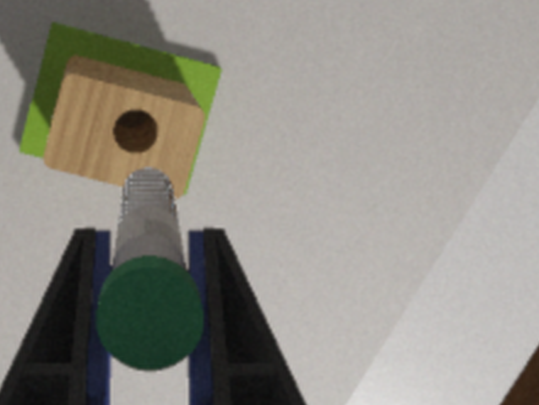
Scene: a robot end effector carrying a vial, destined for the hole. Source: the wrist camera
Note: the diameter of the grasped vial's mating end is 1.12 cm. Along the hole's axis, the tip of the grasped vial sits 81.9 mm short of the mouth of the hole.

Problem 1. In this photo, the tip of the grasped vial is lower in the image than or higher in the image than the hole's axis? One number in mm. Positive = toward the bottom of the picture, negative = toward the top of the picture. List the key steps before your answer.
Leading end at (148,191), hole at (135,131)
Gap along the axis ≈ 81.9 mm
Pushed straight in, it lands at (134,127)
Its miss has a component of 3.7 px toward the top of the picture
Scale that way ≈ 3.33 px/mm
Offset = 3.7 / 3.33 = 1.1 mm
Answer: -1.1

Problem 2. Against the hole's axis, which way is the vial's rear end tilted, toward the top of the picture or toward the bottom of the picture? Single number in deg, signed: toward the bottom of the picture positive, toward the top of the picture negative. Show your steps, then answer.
Leading end at (148,191)
50 mm back along its center line: (148,236)
If it were straight, that would be at (161,258)
The difference has a component of 21.2 px toward the top of the picture
At about 5.54 px/mm, that's 21.2 / 5.54 = 3.8 mm
Its rear end leans asin(3.8 / 50) = 4° that way, so its leading end points toward the bottom of the picture
Answer: -4

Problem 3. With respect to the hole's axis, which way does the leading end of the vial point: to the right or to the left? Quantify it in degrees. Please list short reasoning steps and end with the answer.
Leading end at (148,191)
50 mm back along its center line: (148,236)
If it were straight, that would be at (161,258)
The difference has a component of 13.0 px to the left
At about 5.74 px/mm, that's 13.0 / 5.74 = 2.3 mm
Its rear end leans asin(2.3 / 50) = 3° that way, so its leading end points to the right
Answer: right, 3 degrees

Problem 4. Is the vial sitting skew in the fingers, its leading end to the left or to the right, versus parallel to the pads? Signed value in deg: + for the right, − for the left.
0
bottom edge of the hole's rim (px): (135,153)
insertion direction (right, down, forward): [-0.05, -0.21, 0.98]
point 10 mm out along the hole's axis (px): (137,137)
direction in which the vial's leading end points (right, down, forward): [0.00, -0.14, 0.99]
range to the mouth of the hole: 31.3 cm
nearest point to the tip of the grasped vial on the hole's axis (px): (149,196)
